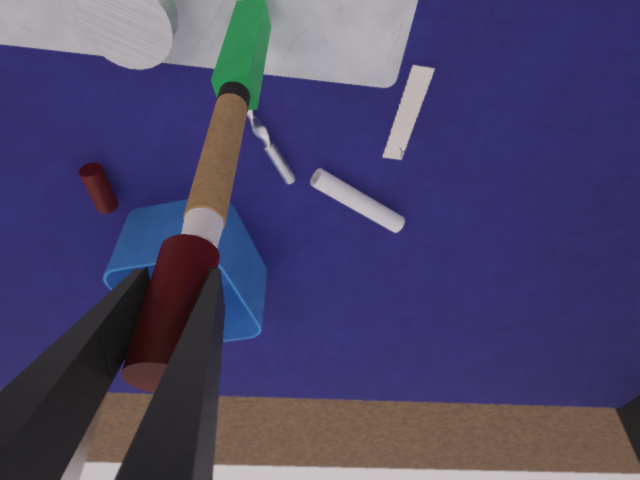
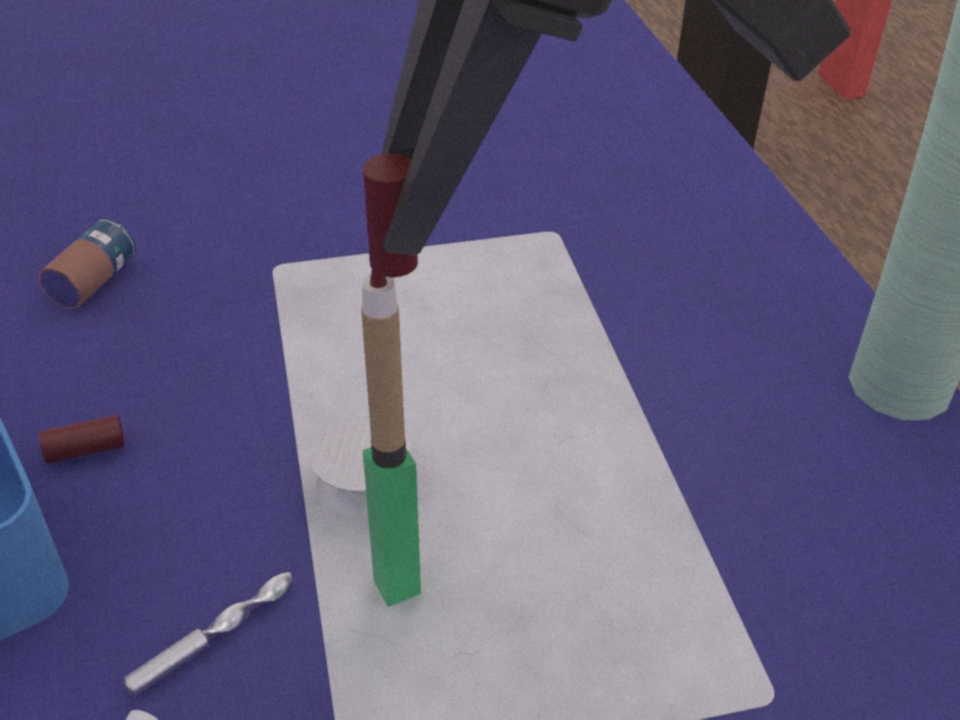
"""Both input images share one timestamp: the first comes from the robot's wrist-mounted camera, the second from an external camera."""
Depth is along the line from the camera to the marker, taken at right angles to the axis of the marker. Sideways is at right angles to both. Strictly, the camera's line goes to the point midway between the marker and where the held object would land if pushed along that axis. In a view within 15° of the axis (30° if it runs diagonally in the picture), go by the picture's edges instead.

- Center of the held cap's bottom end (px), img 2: x=393, y=263
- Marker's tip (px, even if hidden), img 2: x=377, y=266

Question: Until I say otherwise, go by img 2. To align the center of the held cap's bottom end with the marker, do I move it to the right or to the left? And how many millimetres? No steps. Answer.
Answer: 6.5 mm left
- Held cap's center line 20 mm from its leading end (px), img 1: x=177, y=304

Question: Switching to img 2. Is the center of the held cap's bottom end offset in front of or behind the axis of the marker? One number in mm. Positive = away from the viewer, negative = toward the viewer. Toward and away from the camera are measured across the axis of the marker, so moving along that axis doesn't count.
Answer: +1.2
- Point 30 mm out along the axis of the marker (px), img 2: x=373, y=201
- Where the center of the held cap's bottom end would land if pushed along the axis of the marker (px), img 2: x=393, y=263
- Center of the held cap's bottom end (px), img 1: x=190, y=253
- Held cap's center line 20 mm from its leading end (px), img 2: x=391, y=221
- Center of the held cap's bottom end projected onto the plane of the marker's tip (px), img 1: x=190, y=252
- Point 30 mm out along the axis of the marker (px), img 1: x=174, y=344
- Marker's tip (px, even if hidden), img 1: x=193, y=265
